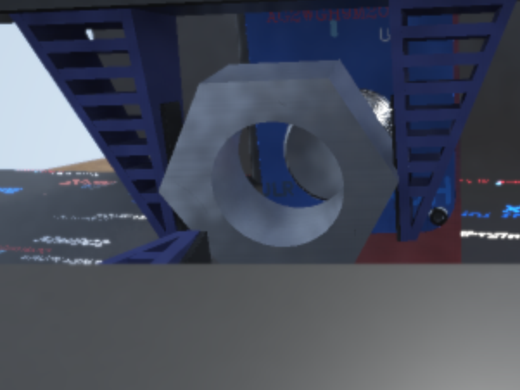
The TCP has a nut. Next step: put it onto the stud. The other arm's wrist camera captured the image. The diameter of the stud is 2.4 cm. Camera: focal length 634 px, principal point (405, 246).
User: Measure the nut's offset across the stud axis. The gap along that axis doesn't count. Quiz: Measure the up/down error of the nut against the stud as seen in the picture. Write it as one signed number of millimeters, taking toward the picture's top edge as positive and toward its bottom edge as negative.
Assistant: +1 mm
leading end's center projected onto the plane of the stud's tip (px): (303, 149)

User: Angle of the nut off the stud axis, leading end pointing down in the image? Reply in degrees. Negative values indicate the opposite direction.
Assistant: -9

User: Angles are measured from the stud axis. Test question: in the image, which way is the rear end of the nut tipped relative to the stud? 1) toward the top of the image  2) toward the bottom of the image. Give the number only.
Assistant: 2
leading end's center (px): (295, 154)

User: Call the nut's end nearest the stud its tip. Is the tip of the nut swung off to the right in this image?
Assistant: No.

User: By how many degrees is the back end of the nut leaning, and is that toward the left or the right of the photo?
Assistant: 3°, toward the right.
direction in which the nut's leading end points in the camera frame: [0.00, -0.42, 0.91]
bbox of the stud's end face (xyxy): [286, 103, 381, 199]
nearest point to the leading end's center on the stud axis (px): (327, 157)
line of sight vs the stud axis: 13°
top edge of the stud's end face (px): (332, 103)
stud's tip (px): (333, 152)
